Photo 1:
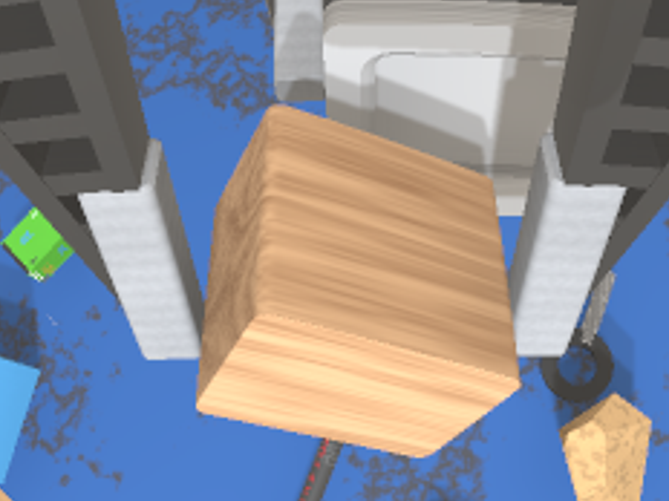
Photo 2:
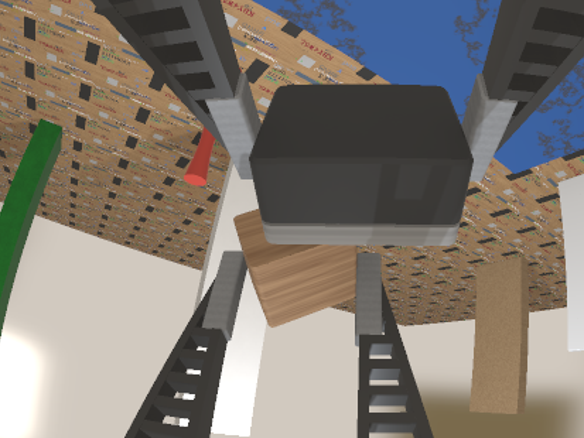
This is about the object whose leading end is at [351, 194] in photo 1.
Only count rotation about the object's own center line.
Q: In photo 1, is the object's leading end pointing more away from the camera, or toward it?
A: away
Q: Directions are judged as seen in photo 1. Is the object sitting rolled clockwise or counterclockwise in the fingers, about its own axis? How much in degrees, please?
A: 26° clockwise
